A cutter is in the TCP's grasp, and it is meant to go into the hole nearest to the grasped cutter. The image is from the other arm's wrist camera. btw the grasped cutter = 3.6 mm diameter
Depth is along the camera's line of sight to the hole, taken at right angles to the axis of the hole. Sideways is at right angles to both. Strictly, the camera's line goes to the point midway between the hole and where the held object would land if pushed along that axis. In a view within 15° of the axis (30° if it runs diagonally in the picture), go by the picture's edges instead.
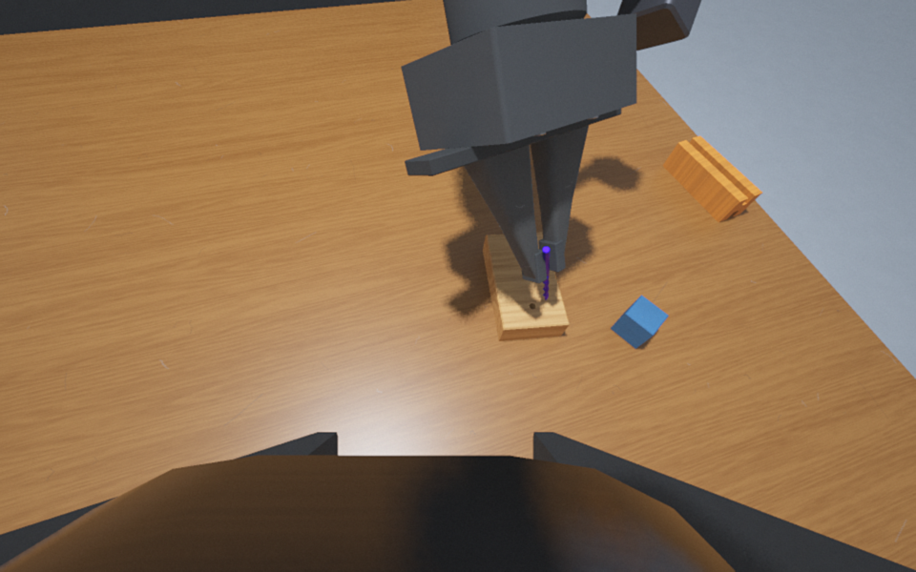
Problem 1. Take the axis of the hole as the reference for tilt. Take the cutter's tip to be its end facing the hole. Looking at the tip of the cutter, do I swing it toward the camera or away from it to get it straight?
Toward

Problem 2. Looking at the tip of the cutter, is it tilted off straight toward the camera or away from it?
Away

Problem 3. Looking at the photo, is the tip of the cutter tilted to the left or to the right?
To the right.

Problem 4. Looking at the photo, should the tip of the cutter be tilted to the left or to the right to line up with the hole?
To the left.

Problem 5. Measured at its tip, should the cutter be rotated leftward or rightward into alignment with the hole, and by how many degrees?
Leftward, 10.6°

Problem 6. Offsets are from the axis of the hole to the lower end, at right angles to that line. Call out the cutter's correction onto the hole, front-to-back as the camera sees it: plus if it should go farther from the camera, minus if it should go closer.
-8.0 mm

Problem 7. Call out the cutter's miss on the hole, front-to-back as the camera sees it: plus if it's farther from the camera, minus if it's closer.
+8.0 mm

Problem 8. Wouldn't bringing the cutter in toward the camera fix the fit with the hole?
Yes

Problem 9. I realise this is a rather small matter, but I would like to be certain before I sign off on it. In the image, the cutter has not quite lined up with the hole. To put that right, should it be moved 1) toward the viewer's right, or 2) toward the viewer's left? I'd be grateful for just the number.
2

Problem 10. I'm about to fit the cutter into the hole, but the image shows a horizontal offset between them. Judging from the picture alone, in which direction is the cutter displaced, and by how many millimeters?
Right, 4.6 mm.

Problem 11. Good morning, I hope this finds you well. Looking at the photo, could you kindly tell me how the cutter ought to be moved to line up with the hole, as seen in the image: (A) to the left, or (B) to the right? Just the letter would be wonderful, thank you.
A
